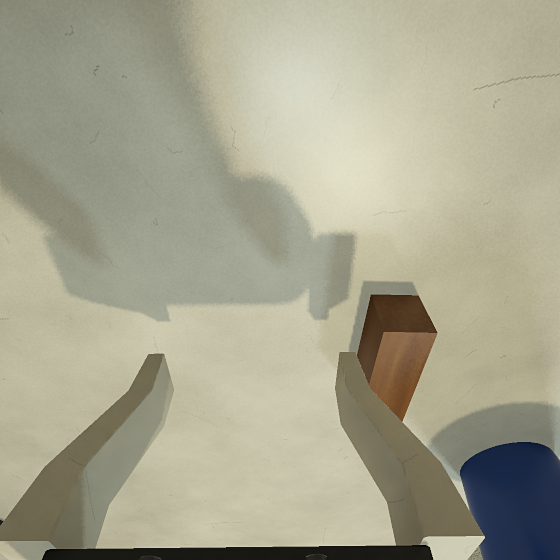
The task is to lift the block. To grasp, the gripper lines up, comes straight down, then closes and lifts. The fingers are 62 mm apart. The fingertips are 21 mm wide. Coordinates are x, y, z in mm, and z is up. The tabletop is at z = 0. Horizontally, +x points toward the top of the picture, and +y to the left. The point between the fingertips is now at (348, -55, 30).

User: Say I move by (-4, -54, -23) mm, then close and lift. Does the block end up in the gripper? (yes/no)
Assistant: yes

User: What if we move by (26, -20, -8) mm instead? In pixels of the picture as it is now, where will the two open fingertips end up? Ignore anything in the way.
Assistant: (218, 305) and (397, 303)

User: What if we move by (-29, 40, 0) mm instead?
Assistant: (86, 419) and (235, 418)
